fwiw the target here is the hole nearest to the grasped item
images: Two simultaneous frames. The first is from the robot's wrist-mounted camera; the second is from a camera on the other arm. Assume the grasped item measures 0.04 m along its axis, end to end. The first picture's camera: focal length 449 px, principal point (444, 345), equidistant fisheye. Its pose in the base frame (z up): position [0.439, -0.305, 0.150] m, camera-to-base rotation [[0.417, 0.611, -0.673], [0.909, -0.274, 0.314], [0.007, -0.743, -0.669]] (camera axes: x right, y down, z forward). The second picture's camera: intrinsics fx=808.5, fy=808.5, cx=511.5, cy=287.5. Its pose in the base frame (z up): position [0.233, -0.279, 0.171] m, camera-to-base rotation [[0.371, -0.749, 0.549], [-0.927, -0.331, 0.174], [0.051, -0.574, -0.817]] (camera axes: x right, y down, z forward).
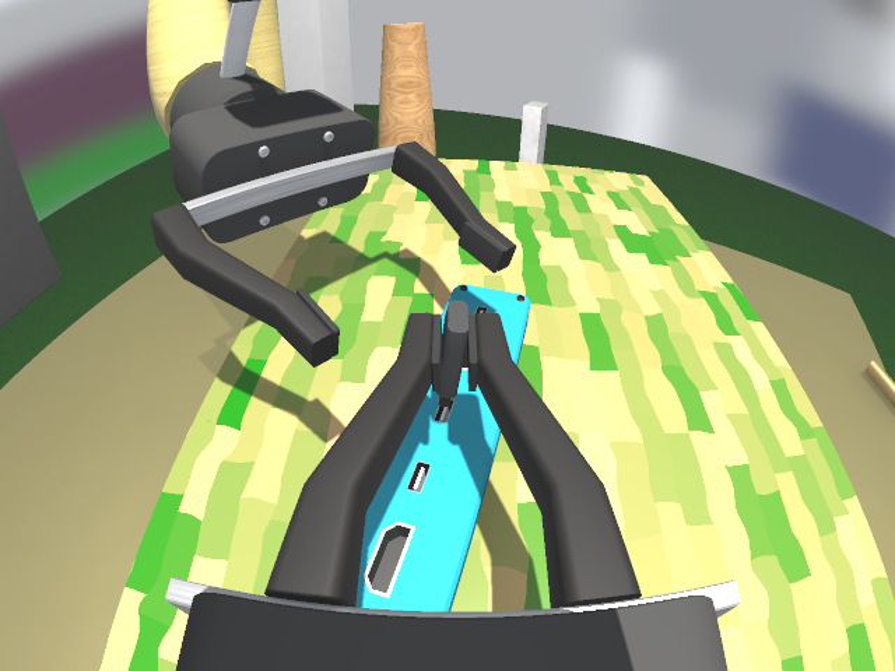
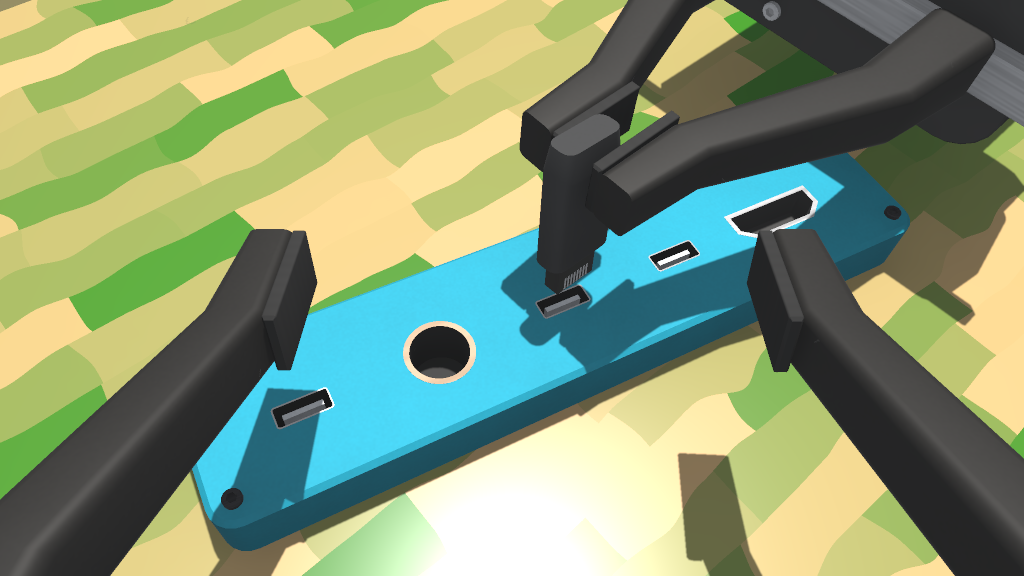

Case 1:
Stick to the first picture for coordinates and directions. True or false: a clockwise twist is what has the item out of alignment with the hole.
False
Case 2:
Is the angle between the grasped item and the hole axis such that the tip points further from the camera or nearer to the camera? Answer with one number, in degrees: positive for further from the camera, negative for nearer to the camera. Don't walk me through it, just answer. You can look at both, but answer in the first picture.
4
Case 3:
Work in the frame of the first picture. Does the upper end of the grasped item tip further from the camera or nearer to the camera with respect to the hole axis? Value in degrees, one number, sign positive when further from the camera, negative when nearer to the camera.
-4
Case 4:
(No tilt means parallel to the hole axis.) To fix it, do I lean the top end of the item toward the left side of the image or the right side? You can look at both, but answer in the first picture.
Left side
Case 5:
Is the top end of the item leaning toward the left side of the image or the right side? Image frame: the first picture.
Right side
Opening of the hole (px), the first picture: (444, 410)
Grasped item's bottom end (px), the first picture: (444, 395)
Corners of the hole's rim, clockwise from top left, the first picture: (442, 398), (454, 400), (445, 423), (434, 420)
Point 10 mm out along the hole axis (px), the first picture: (444, 393)
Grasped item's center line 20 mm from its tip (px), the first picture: (450, 359)
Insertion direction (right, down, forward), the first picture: [-0.01, 0.74, 0.67]
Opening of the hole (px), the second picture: (563, 301)
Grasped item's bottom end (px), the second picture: (568, 277)
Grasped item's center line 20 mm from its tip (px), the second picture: (576, 212)
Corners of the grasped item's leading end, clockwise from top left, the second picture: (544, 285), (579, 261), (591, 270), (557, 295)
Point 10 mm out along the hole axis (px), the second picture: (567, 276)
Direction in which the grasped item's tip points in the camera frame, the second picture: [-0.03, 0.67, 0.75]
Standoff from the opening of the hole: 9.2 mm
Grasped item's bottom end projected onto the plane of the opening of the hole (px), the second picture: (564, 300)
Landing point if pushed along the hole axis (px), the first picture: (444, 410)
